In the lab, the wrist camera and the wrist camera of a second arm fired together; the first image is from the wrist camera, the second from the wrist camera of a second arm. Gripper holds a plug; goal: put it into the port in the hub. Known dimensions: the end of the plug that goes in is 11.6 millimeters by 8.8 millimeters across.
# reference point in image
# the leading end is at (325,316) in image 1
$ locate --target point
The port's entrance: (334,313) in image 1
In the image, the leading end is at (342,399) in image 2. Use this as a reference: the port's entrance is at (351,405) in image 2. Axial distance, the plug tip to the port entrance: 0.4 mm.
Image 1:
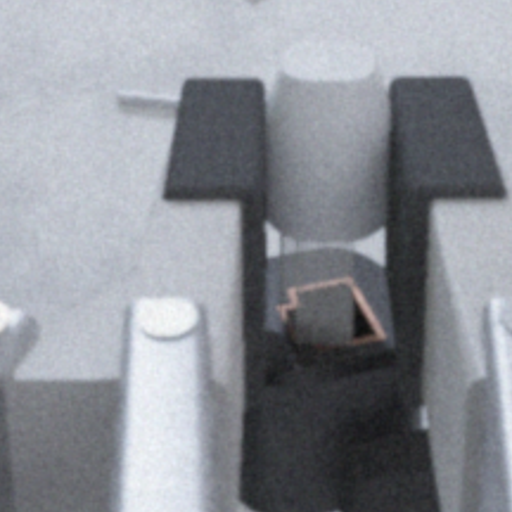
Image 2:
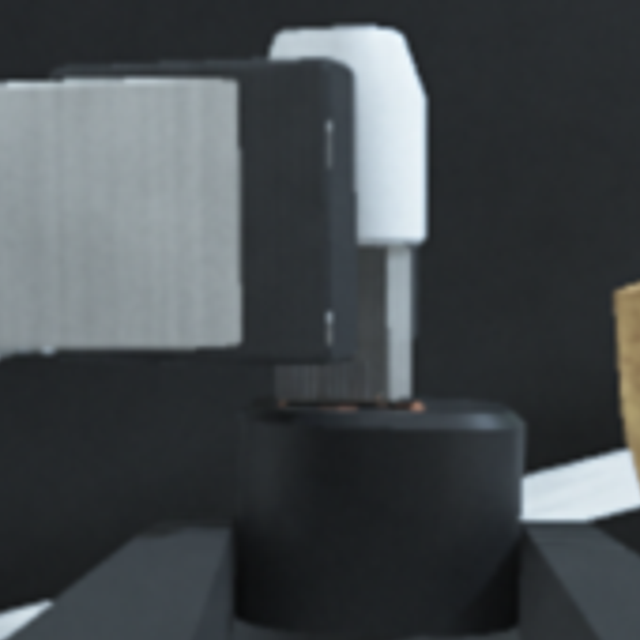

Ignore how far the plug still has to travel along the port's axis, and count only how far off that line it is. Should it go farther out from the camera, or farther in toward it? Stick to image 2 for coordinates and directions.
Farther in toward the camera, 1.4 mm.

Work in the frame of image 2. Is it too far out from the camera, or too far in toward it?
Too far out from the camera, 1.4 mm.

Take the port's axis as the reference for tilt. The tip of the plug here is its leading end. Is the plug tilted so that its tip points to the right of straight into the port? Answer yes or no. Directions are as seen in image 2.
yes

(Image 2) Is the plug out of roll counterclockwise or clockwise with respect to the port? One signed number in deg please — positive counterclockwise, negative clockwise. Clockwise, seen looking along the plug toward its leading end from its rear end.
-20

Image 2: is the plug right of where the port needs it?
no
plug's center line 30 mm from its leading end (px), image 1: (328,97)
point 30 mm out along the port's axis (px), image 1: (328,93)
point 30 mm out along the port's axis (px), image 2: (359,90)
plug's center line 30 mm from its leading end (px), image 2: (339,86)
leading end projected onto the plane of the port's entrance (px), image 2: (342,403)
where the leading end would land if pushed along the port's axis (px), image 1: (326,319)

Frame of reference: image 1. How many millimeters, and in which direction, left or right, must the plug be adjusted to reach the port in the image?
1.1 mm, right

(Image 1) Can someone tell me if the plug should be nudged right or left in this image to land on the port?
It should be nudged right.
